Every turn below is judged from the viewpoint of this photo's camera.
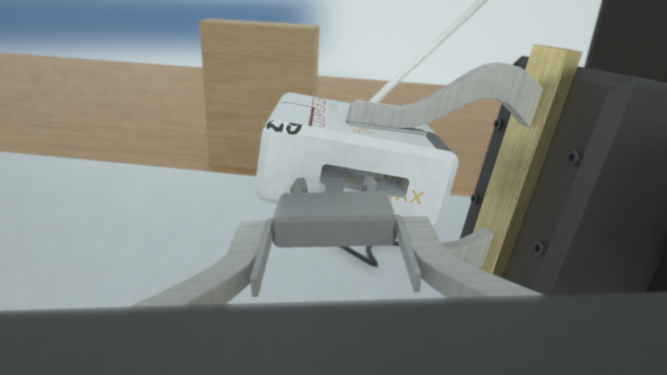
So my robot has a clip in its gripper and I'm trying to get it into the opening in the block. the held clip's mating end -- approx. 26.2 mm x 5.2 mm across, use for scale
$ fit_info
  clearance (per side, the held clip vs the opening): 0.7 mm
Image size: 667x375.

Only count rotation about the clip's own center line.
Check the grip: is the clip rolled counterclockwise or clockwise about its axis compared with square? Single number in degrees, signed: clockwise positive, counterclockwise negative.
0
